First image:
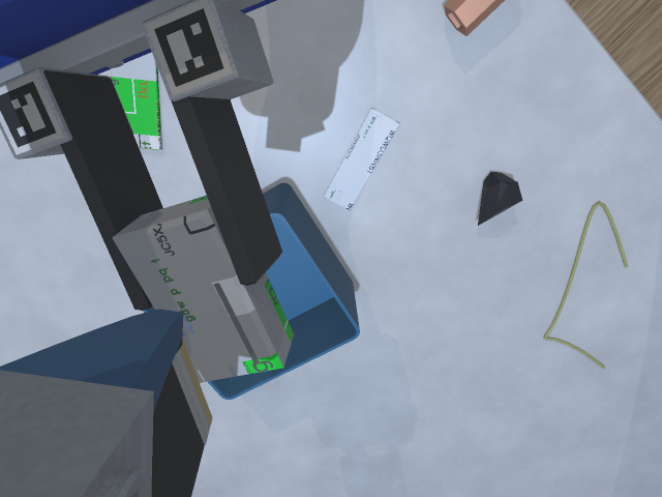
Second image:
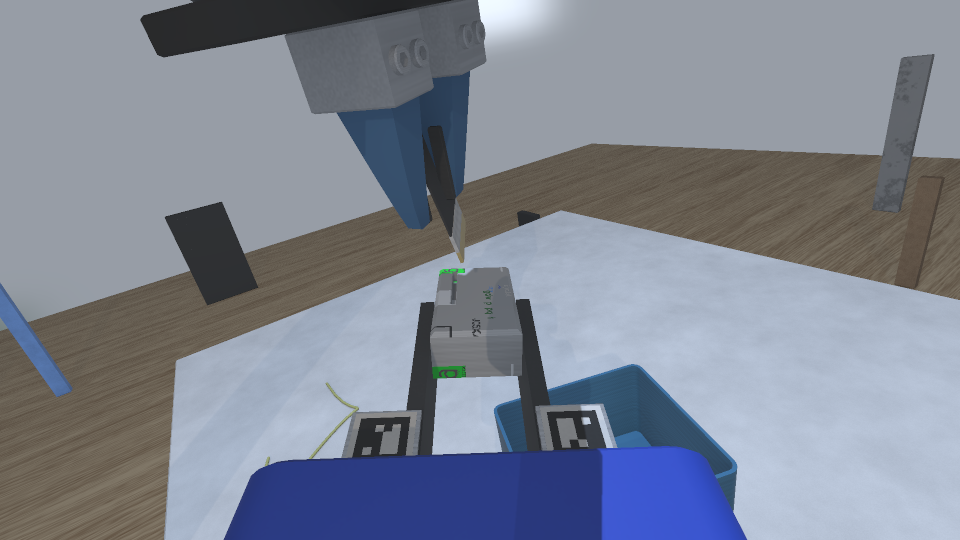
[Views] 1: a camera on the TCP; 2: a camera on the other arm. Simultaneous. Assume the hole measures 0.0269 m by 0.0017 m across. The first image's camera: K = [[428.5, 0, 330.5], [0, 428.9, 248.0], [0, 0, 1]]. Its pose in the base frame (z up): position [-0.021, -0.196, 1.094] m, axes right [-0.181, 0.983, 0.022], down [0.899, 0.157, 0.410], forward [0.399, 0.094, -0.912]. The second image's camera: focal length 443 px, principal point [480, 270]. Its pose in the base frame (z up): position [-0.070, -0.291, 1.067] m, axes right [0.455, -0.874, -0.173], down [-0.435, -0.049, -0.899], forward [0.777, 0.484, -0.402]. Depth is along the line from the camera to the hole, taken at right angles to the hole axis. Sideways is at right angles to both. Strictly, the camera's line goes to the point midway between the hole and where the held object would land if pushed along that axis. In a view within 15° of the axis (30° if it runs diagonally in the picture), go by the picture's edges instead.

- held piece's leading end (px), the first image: [191, 368]
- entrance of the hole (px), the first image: [237, 326]
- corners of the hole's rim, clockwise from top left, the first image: [212, 285], [218, 283], [259, 364], [254, 365]
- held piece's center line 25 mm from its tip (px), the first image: [162, 437]
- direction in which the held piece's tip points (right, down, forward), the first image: [-0.12, -0.19, 0.97]
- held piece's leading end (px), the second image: [463, 240]
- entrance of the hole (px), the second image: [454, 286]
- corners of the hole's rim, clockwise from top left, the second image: [453, 271], [457, 271], [455, 303], [450, 303]
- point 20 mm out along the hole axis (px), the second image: [451, 233]
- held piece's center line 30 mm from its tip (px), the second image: [428, 160]
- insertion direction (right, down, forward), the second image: [0.02, 0.92, 0.40]
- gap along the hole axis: 18 mm
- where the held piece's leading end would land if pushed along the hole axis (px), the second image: [465, 289]
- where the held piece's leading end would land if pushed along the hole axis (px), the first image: [219, 320]
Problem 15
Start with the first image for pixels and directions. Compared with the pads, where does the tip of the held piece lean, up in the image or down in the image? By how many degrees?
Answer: down, 7°
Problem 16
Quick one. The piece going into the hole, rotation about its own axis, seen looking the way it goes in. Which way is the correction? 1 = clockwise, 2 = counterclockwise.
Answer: 2
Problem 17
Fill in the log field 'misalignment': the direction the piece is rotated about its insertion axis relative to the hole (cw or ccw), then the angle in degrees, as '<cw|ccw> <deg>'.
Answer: cw 3
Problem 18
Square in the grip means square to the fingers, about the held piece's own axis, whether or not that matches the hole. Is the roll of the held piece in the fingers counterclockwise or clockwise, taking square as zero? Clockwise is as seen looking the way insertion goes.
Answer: counterclockwise
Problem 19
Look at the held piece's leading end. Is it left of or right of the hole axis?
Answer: left
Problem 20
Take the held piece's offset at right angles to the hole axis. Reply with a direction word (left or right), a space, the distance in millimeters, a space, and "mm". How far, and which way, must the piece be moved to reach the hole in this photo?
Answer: right 5 mm
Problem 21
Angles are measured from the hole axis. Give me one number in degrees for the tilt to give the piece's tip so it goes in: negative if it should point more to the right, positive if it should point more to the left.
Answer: -4°
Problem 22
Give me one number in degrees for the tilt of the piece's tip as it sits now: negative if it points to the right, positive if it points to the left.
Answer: +4°
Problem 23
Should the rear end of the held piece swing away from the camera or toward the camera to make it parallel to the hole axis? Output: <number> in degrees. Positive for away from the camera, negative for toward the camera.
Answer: 21
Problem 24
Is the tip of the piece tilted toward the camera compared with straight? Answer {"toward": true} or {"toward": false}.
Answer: {"toward": false}
